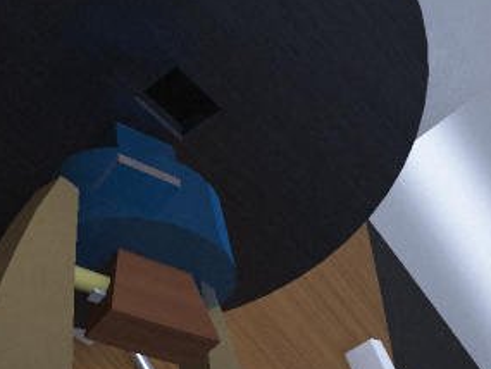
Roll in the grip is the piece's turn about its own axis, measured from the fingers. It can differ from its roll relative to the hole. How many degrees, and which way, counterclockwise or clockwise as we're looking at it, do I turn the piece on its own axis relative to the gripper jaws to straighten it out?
18 degrees clockwise
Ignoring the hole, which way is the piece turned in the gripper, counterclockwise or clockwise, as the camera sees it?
It's turned counterclockwise in the gripper.
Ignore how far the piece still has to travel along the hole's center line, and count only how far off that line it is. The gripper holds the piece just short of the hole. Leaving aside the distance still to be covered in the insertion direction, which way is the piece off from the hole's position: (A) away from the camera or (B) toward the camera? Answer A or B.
A
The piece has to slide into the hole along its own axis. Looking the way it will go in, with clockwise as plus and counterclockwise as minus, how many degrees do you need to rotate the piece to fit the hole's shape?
+18°
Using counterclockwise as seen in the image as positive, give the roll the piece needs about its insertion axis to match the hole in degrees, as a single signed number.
-18
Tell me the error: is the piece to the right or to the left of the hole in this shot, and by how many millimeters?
To the left, 10 millimeters
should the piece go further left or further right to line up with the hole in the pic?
further right
